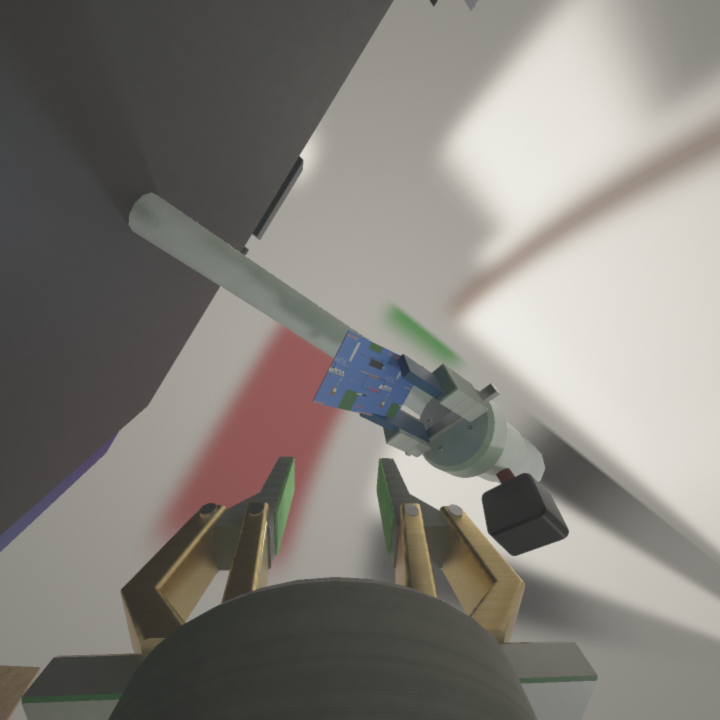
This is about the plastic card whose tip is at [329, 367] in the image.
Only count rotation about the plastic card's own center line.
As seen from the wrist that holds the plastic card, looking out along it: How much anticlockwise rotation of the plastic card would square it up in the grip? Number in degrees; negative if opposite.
24
